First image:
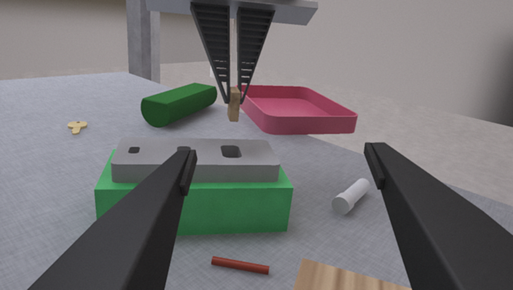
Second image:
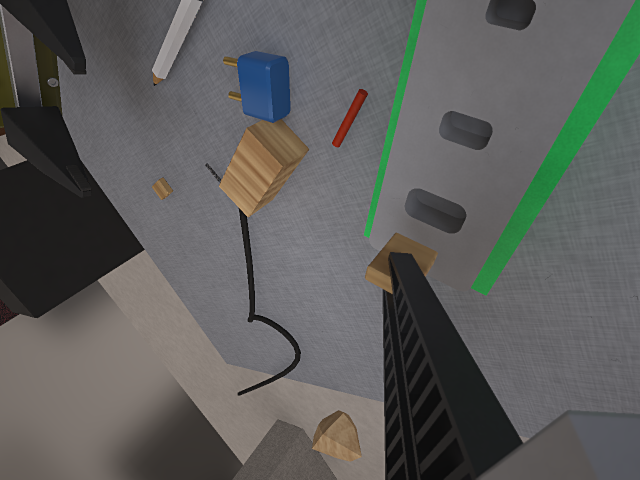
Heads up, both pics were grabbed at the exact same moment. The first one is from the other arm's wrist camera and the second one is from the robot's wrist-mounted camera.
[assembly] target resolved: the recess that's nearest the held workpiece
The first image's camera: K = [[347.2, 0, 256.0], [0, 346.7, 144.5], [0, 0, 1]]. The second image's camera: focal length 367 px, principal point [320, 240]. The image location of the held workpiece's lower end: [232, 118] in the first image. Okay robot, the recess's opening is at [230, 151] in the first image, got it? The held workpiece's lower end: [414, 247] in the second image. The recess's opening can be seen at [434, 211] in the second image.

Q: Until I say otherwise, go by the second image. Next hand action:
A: It's lined up and straight, so push it straight in.
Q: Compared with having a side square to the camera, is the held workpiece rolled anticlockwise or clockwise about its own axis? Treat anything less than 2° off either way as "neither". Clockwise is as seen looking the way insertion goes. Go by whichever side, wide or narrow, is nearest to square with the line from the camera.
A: Anticlockwise
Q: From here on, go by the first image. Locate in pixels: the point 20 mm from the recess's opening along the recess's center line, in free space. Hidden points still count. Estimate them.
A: [232, 124]
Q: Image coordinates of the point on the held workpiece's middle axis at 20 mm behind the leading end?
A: [234, 89]
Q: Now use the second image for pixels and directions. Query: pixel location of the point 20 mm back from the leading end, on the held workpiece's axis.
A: [388, 284]
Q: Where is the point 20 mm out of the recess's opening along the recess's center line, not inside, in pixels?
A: [413, 239]
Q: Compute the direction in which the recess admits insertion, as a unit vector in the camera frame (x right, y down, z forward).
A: [0.56, -0.53, 0.64]
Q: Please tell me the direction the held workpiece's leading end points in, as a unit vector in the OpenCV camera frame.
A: [0.56, -0.53, 0.64]
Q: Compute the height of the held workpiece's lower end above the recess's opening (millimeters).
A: 23.6 mm
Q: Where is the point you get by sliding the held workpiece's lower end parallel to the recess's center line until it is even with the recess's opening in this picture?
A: [439, 212]
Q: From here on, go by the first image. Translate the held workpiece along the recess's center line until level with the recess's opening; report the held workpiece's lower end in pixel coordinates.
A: [230, 150]
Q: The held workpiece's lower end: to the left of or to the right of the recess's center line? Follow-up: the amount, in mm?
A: Left, 0.5 mm
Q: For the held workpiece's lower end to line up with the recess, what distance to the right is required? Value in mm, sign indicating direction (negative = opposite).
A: 0.5
